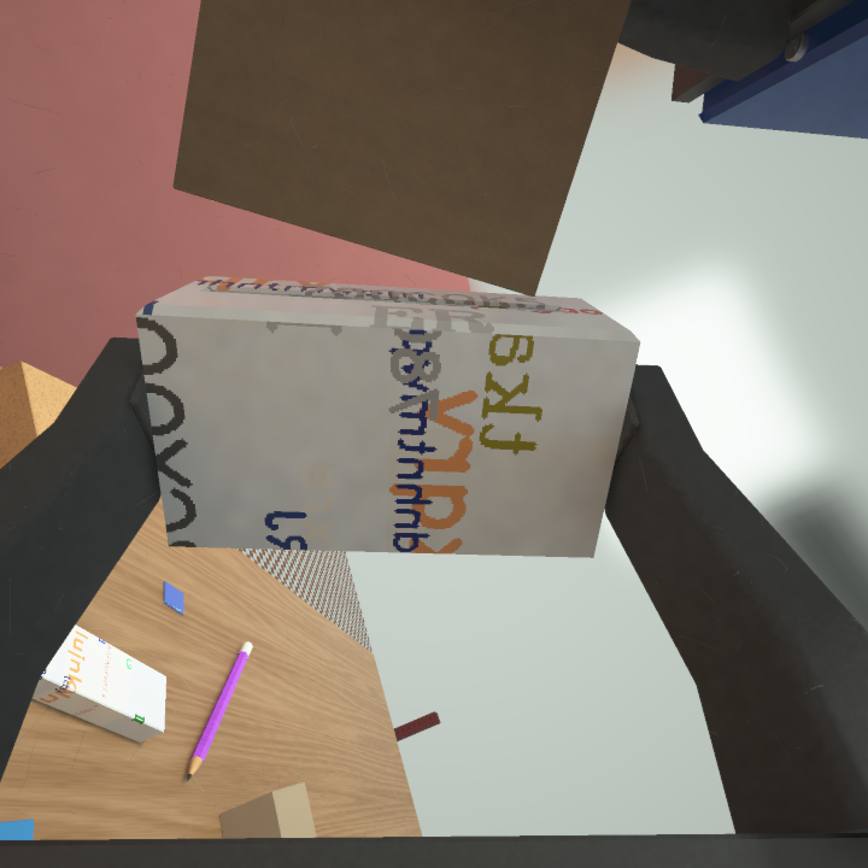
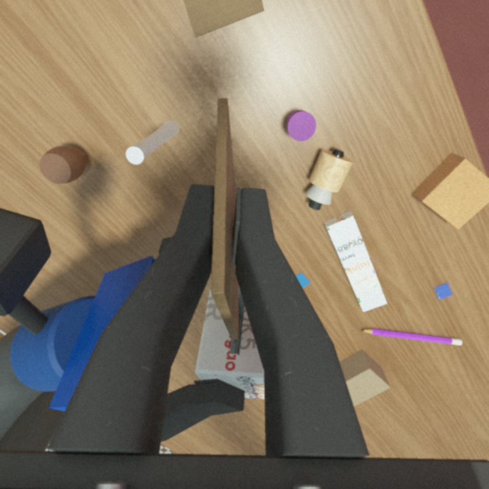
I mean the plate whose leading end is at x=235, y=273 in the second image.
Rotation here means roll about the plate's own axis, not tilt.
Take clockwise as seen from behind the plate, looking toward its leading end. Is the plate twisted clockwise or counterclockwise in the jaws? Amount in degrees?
Counterclockwise, 2°

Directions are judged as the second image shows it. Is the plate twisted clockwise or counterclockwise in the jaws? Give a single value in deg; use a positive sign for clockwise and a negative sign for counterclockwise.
-2
